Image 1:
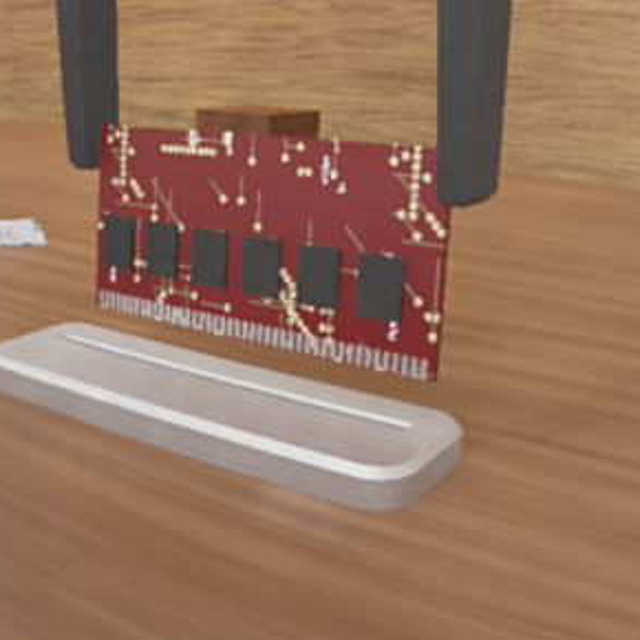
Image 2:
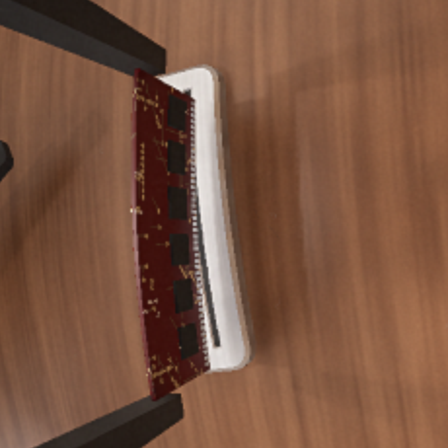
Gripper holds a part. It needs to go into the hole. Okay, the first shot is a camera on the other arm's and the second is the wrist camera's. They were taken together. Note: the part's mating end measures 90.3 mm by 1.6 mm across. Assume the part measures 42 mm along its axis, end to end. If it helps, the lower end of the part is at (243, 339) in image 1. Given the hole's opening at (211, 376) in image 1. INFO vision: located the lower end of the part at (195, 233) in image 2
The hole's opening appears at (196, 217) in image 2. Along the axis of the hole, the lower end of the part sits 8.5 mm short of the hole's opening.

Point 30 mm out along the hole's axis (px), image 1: (211, 235)
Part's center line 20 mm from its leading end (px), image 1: (247, 243)
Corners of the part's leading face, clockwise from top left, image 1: (102, 307), (107, 306), (426, 379), (422, 381)
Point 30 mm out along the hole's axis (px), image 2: (152, 218)
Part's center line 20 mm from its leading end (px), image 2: (169, 233)
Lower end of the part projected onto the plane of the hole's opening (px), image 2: (207, 233)
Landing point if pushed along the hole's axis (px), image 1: (243, 378)
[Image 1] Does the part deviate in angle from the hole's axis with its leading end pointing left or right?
Left
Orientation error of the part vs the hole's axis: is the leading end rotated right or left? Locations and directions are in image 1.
Left
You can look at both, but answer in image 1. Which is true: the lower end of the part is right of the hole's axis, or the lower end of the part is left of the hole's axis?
Right
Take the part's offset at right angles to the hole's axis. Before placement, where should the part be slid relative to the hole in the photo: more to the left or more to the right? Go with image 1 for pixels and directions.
It should be slid more to the left.
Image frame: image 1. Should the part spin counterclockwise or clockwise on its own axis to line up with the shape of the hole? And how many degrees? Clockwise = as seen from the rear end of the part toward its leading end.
4° counterclockwise
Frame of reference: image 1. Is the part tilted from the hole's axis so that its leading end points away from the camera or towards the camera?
Towards
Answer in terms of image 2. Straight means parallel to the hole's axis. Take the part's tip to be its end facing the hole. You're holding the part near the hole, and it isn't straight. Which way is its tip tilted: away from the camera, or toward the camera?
away
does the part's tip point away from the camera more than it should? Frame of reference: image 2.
yes
